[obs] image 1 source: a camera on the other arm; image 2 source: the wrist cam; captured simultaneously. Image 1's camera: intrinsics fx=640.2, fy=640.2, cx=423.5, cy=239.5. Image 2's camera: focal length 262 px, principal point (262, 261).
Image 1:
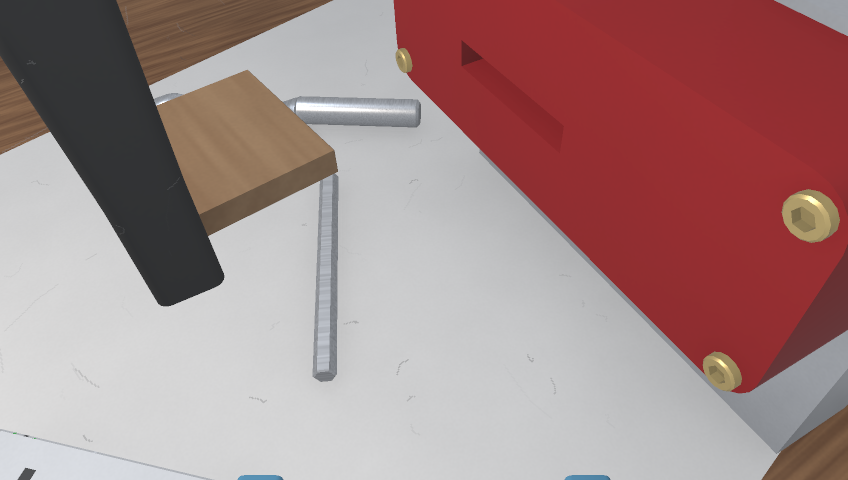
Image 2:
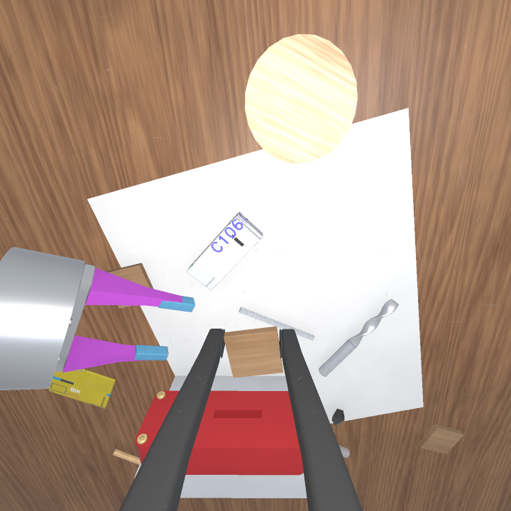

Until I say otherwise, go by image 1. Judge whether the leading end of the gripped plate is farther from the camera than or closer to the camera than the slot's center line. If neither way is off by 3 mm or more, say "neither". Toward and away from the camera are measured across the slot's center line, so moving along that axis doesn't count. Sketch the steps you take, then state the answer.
Image 1: leading end at (290, 117), slot at (507, 93)
Image 2: leading end at (258, 372), slot at (238, 414)
Let g be the gap along the axis, d the offset away from image 1's camera, and s the offset downward in image 1
s ≈ -10.5 mm
In image 1 it looks 43.6 mm out along the axis: 0.87 g + 0.49 d + 0.02 s = 43.6
In image 2 it looks 15.8 mm across the axis (right is positive): 0.86 d - 0.51 s = 15.8
Solving: g = 43.5 mm, d = 12.1 mm
Answer: farther
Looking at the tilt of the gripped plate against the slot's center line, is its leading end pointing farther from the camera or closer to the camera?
farther
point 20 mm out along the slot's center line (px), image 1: (426, 123)
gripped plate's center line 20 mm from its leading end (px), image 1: (201, 156)
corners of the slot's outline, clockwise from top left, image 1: (461, 39), (563, 125), (559, 153), (461, 66)
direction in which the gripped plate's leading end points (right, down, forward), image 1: [0.80, -0.46, 0.39]
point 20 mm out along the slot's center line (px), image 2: (237, 395)
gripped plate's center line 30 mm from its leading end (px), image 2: (251, 339)
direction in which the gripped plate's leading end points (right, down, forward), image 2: [0.14, 0.92, 0.37]
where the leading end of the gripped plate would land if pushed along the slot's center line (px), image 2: (258, 415)
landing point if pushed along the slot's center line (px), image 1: (467, 55)
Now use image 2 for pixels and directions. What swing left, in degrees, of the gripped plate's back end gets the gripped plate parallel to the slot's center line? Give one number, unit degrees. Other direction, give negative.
-8
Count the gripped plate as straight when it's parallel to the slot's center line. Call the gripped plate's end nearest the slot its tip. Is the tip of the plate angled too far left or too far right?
Too far right
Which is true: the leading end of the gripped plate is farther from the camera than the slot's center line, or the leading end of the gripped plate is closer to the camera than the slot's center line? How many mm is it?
closer, 2.0 mm
